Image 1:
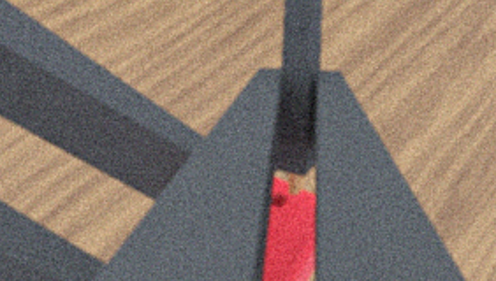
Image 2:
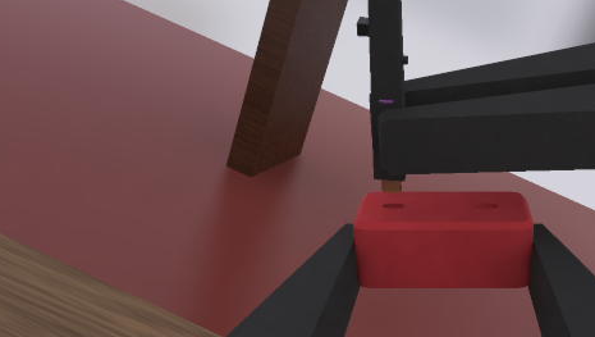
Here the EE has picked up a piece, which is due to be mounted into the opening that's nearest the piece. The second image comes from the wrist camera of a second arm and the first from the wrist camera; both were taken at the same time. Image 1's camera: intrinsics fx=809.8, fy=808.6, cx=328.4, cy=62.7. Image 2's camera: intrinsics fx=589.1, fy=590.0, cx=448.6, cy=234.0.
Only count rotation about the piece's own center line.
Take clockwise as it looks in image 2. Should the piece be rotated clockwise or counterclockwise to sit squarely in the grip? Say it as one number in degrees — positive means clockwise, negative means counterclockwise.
-19

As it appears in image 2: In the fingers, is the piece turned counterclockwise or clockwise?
clockwise

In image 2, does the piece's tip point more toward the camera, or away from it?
away
